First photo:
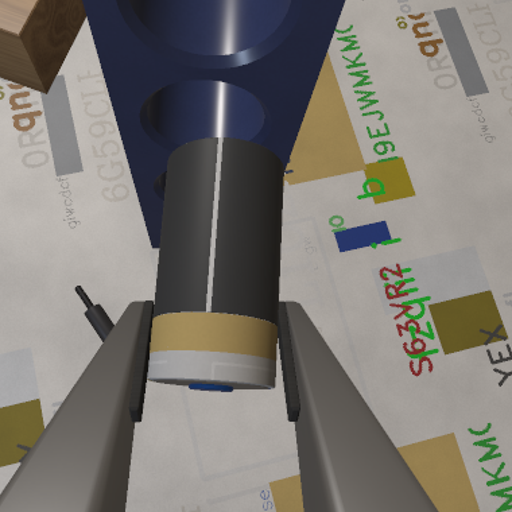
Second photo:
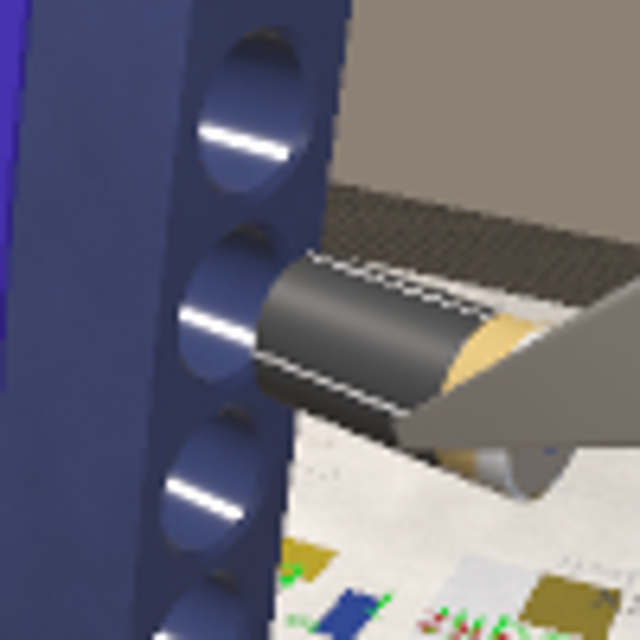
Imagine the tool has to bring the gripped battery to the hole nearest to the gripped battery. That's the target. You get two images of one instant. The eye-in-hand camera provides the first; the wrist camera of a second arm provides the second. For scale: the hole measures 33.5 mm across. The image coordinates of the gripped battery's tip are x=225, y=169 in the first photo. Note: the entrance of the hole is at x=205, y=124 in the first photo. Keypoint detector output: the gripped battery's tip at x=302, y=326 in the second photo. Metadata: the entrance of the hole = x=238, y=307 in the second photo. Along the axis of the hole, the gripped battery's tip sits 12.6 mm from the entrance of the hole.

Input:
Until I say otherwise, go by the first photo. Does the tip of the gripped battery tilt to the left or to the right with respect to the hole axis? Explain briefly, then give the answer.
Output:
Tip at x=225, y=169
50 mm back along its center line: x=214, y=343
If it were straight, that would be at x=220, y=343
The difference has a component of 6.2 px to the left
At about 3.81 px/mm, that's 6.2 / 3.81 = 1.6 mm
Its tail end leans asin(1.6 / 50) = 2° that way, so its tip points to the right
So: right

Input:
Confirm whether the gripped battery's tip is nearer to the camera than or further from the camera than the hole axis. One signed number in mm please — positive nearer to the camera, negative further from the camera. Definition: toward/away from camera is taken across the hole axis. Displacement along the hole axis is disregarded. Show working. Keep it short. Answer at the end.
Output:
The first photo: tip at x=225, y=169, hole at x=205, y=124
The second photo: tip at x=302, y=326, hole at x=238, y=307
Let g be the gap along the axis, d the offset away from the first photo's camera, and s the offset to the right in the first photo
s ≈ 6.2 mm
In the first photo it looks 11.4 mm out along the axis: 0.83 g + 0.55 d - 0.01 s = 11.4
In the second photo it looks -0.8 mm across the axis (down is positive): 0.92 d - 0.4 s = -0.8
Solving: g = 12.6 mm, d = 1.8 mm
So: -1.8

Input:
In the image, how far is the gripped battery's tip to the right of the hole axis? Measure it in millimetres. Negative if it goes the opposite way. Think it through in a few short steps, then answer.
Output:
Tip at x=225, y=169, hole at x=205, y=124
Gap along the axis ≈ 12.6 mm
Pushed straight in, it lands at x=227, y=129
Its miss has a component of 21.5 px to the right
Scale that way ≈ 3.47 px/mm
Offset = 21.5 / 3.47 = 6.2 mm
So: 6.2
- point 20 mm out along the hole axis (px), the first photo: x=203, y=189
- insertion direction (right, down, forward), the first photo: [0.03, -0.98, 0.21]
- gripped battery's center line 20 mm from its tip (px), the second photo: x=379, y=356
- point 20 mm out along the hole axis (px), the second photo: x=314, y=335
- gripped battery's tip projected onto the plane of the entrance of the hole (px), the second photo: x=256, y=309
